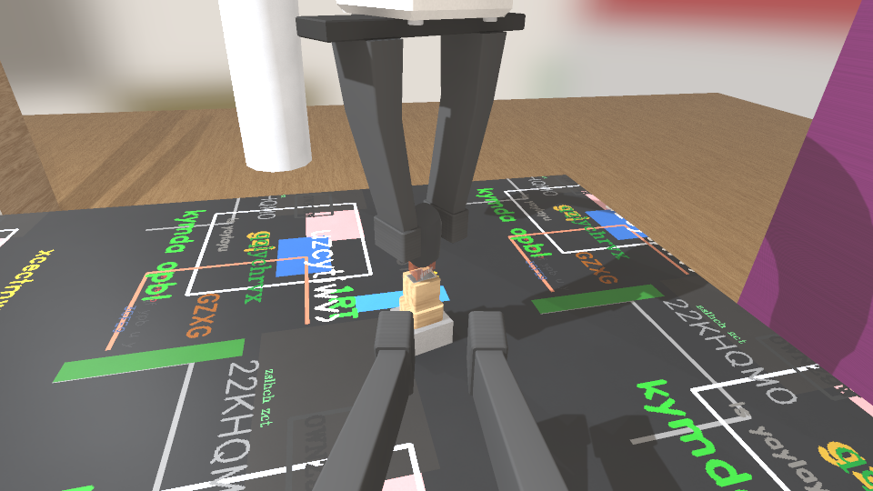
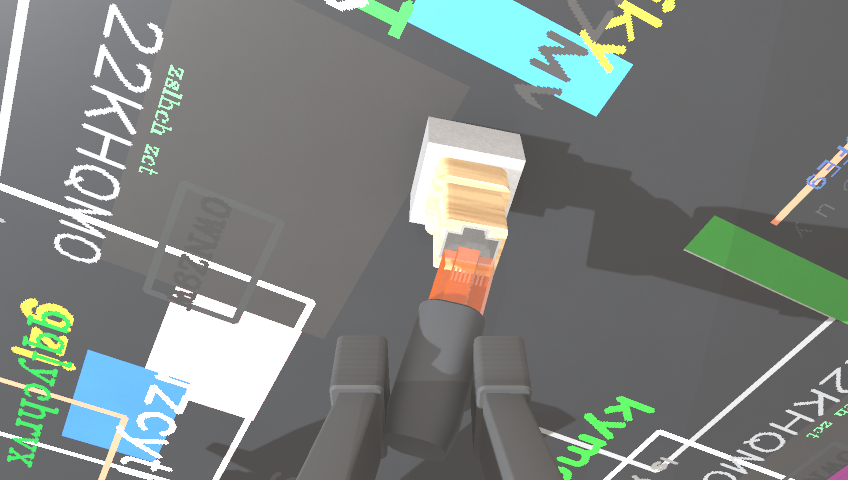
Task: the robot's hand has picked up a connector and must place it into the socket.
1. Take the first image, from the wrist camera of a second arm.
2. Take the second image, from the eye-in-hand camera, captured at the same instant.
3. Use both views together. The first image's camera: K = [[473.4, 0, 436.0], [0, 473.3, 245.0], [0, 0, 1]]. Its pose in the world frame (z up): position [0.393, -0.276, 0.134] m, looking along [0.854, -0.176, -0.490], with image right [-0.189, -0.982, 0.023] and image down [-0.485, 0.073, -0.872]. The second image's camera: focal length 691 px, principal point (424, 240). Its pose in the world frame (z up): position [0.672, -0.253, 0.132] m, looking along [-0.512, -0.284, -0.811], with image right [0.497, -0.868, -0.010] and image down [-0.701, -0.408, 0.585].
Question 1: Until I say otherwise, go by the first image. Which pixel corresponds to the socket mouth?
(421, 276)
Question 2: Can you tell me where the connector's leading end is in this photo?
(422, 270)
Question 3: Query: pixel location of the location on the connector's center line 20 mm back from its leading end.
(422, 247)
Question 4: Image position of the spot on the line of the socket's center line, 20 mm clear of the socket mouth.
(421, 241)
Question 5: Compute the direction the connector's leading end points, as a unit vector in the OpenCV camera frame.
[-0.04, 0.58, 0.82]
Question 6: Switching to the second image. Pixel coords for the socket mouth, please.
(469, 248)
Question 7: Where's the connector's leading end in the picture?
(469, 260)
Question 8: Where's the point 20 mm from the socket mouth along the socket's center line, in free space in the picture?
(474, 305)
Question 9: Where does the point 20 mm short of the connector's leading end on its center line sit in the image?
(447, 337)
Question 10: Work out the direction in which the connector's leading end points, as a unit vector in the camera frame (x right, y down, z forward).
[0.28, -0.80, 0.53]
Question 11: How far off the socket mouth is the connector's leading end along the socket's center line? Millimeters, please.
3.7 mm
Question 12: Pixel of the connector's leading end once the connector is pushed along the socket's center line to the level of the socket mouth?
(468, 251)
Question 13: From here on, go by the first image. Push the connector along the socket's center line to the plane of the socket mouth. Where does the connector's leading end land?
(422, 276)
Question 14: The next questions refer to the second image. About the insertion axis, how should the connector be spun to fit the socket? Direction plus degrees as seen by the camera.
CW 12°
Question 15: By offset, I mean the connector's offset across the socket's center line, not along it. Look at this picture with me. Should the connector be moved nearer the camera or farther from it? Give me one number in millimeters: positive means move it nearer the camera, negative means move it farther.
+0.7 mm
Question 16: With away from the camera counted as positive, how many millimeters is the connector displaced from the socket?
0.7 mm
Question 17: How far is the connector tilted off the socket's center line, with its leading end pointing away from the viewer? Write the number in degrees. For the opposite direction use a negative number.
-19
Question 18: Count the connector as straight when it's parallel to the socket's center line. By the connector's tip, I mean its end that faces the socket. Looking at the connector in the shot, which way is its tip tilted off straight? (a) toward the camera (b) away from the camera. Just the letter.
a
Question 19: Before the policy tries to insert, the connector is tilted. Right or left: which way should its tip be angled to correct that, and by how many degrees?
Left, 17 degrees
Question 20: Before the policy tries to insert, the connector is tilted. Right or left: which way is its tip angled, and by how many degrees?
Right, 17 degrees
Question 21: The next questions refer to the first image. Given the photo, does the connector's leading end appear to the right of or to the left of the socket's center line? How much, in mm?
0.3 mm right
